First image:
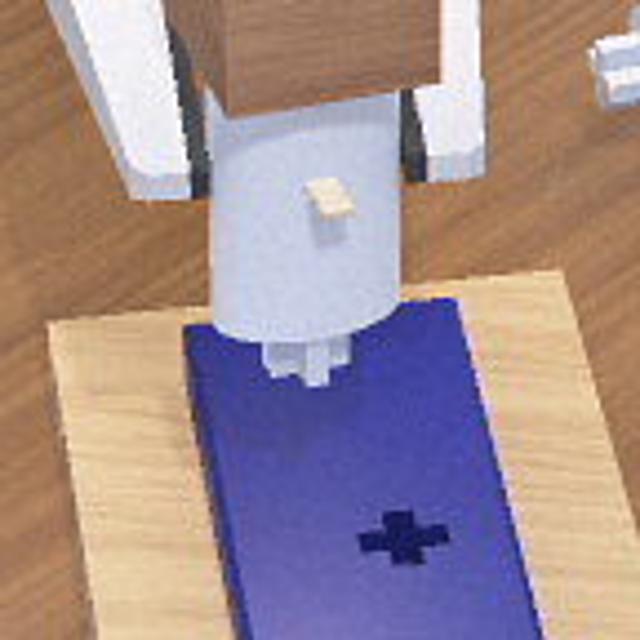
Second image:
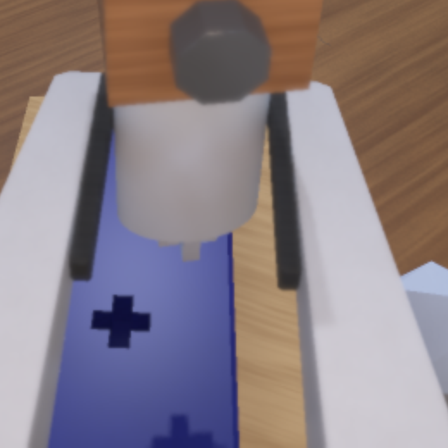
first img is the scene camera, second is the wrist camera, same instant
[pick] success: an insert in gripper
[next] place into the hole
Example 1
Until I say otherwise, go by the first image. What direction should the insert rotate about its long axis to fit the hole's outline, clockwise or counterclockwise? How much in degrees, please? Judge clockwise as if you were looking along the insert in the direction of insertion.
10° clockwise

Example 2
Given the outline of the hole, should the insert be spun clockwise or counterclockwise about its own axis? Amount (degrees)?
10° clockwise

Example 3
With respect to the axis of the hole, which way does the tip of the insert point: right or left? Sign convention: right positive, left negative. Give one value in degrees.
-1

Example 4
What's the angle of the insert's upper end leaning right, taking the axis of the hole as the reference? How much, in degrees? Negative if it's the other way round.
1

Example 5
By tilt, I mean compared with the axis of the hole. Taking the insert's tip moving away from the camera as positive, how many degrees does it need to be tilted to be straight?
2°

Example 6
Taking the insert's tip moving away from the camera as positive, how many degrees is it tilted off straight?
-2°

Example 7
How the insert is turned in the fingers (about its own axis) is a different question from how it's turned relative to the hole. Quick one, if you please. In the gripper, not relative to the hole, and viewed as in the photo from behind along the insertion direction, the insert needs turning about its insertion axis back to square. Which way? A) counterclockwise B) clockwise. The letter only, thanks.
B

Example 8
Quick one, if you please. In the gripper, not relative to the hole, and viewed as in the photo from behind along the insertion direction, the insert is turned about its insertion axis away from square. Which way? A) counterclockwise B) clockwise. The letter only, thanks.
A

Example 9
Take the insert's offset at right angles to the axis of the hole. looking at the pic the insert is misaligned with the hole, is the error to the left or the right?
to the left
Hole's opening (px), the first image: (403, 538)
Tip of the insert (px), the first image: (306, 364)
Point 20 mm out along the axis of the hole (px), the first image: (399, 398)
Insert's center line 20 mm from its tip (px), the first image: (304, 214)
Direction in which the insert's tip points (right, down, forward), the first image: [0.03, 0.84, 0.55]
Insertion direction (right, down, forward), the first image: [0.05, 0.81, 0.58]
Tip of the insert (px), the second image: (186, 237)
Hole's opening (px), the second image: (121, 320)
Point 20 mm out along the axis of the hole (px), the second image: (122, 246)
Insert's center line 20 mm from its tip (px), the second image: (190, 149)
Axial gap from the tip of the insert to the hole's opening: 25 mm
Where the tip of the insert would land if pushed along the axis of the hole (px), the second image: (178, 331)
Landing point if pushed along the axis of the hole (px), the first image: (313, 539)
